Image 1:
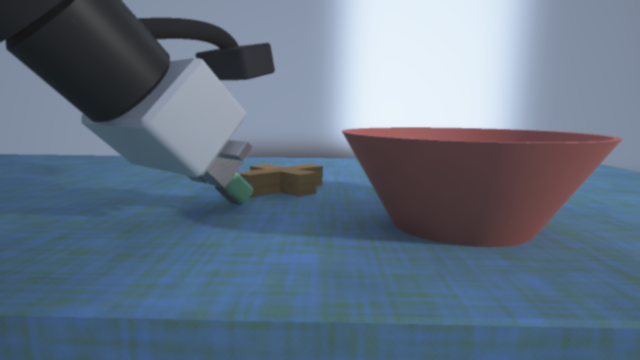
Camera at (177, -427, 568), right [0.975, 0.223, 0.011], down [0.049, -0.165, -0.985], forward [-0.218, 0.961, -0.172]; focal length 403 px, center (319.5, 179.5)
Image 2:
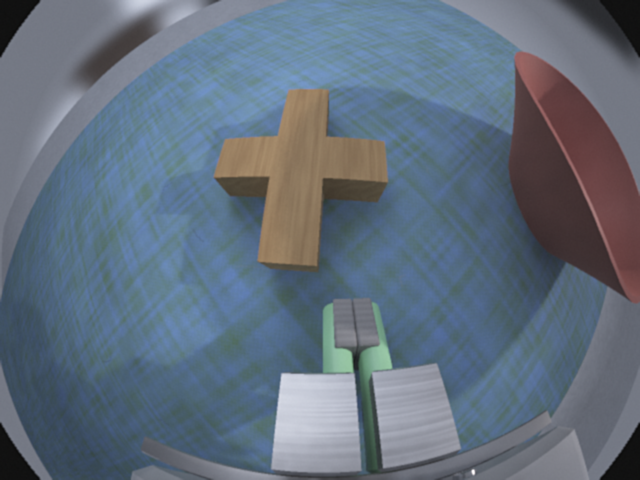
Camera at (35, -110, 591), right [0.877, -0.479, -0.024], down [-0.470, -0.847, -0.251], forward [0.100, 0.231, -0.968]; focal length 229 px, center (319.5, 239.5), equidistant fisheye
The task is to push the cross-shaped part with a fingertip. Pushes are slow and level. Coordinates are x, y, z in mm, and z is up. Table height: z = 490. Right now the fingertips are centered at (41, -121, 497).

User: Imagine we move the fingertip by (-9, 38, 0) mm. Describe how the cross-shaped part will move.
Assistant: It slides, and turns clockwise by about 15° (seen from above).

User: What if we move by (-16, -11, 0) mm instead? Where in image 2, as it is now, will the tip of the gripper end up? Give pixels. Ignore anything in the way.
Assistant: (328, 356)

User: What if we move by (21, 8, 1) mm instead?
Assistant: (385, 271)

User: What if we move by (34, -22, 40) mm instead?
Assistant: (500, 317)

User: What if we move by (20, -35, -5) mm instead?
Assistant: (423, 354)

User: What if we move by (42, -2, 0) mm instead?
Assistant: (433, 267)
